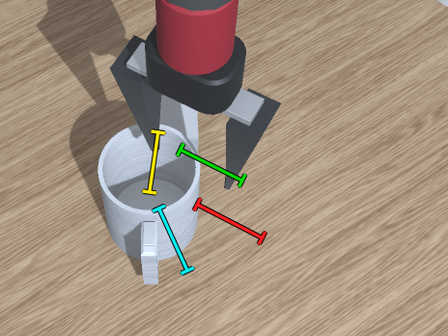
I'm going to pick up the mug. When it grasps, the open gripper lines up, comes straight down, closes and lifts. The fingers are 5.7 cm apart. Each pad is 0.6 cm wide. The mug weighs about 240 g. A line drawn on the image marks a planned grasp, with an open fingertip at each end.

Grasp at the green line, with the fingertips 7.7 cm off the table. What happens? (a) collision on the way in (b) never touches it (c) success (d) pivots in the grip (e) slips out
a
